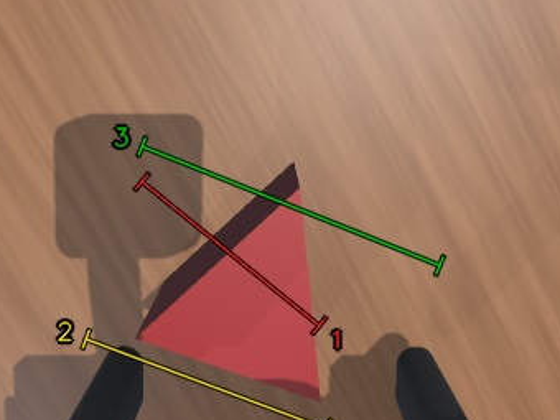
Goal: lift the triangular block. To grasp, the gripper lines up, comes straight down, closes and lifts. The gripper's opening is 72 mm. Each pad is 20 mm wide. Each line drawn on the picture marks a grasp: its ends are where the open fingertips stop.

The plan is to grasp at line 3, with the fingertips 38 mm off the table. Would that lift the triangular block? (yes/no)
no
